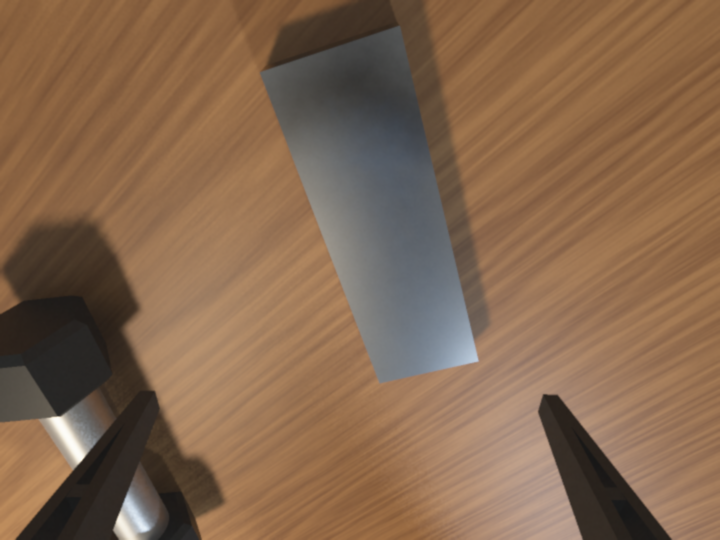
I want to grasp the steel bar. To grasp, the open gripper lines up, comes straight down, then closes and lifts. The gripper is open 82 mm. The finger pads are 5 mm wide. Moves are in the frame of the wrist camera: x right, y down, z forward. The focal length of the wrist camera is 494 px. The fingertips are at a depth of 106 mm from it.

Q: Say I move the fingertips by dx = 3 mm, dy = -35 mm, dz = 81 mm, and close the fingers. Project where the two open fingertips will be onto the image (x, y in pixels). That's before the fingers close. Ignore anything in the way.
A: [252, 250] and [469, 254]

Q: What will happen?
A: It's held firmly, and lifts cleanly.

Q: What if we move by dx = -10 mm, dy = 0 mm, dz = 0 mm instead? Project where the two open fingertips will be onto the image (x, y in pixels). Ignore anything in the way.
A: [110, 399] and [493, 403]

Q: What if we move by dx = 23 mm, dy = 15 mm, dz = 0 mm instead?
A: [264, 467] and [645, 470]
